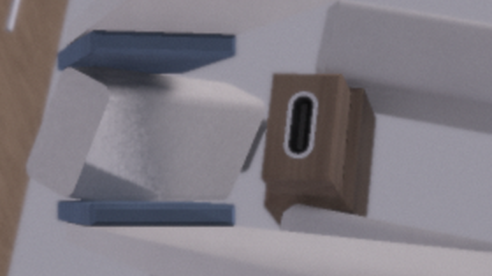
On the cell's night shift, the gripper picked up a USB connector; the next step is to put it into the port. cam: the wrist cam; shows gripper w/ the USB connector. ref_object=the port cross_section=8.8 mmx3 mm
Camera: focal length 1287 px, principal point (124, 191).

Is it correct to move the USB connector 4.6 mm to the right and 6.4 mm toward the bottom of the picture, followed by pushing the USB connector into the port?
No. That move goes the wrong way. Tilt the USB connector's back end 15 degrees to the right and 15 degrees toward the top of the picture, pivoting on its leading end. Roll it 25 degrees anticlockwise, as seen from its back end. Move the USB connector 4.6 mm to the right and 6.4 mm toward the top of the picture. Then slide it straight in.
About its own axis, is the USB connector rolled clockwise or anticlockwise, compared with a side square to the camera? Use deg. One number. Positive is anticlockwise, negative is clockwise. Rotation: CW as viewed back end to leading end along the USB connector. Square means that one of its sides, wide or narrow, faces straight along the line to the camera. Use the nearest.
-21
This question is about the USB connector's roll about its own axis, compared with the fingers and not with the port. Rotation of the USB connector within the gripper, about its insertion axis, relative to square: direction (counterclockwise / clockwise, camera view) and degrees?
clockwise, 25°
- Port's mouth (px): (300, 124)
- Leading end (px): (251, 143)
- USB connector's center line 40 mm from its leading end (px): (75, 132)
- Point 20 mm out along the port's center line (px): (269, 70)
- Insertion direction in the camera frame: [0.32, 0.30, 0.90]
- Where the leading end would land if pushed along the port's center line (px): (270, 171)
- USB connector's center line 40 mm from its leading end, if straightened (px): (162, 17)
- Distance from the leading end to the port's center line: 7.9 mm
